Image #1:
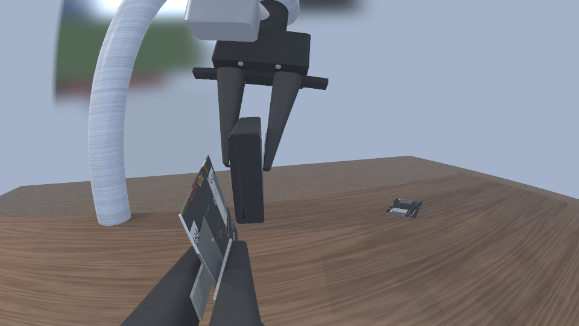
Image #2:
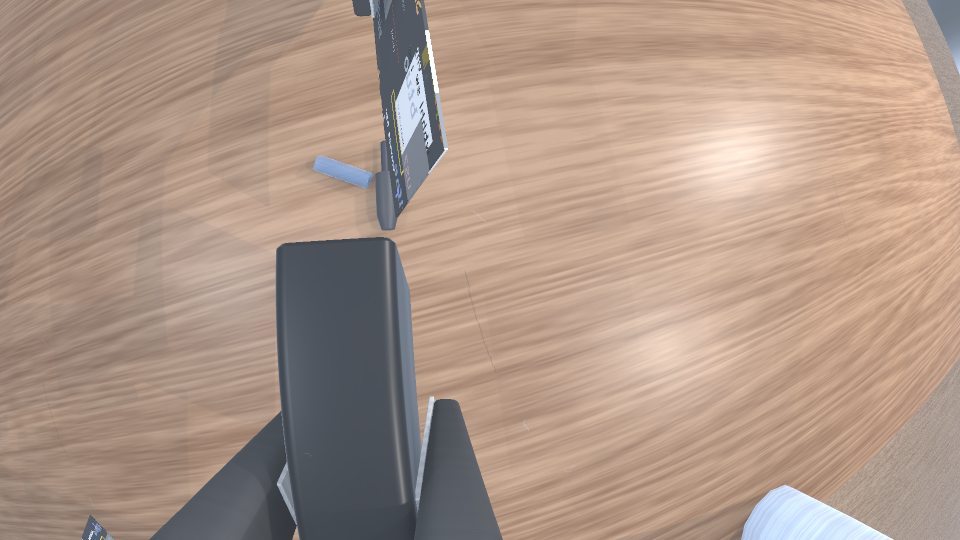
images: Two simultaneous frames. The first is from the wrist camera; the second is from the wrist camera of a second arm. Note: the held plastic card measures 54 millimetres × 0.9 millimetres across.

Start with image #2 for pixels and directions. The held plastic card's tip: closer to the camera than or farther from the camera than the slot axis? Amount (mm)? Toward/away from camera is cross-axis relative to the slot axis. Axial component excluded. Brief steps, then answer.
Image #2: tip at (415, 191), slot at (381, 273)
Image #1: tip at (222, 195), slot at (239, 184)
Let g be the gap along the axis, d the offset away from image #2's camera, and s the offset to the right in image #2
s ≈ 9.3 mm
In image #2 it looks 20.7 mm out along the axis: 0.98 g - 0.18 d + 0.01 s = 20.7
In image #1 it looks 8.9 mm out along the axis: 0.4 g + 0.87 d + 0.29 s = 8.9
Solving: g = 20.6 mm, d = -2.3 mm
=> closer, 2.3 mm

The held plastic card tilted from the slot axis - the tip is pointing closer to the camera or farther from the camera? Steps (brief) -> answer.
Tip at (415, 191)
50 mm back along its center line: (395, 34)
If it were straight, that would be at (413, 41)
The difference has a component of 7.8 px closer to the camera
At about 2.12 px/mm, that's 7.8 / 2.12 = 3.7 mm
Its tail end leans asin(3.7 / 50) = 4° that way, so its tip points farther from the camera
=> farther

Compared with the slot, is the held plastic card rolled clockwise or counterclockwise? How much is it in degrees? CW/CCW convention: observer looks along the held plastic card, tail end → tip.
counterclockwise, 14°

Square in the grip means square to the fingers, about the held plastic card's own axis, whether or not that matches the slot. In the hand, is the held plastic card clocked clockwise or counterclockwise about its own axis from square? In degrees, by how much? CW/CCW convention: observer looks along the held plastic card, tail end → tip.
counterclockwise, 16°
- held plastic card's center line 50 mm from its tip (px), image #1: (218, 233)
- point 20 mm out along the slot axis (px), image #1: (237, 196)
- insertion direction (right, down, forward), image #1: [-0.10, -0.31, 0.95]
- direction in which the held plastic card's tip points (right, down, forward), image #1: [-0.21, -0.23, 0.95]
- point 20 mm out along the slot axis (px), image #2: (380, 197)
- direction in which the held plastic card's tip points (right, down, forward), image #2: [0.17, 0.98, -0.08]
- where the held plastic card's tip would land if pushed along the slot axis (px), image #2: (419, 270)
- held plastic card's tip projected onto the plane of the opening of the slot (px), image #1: (226, 182)
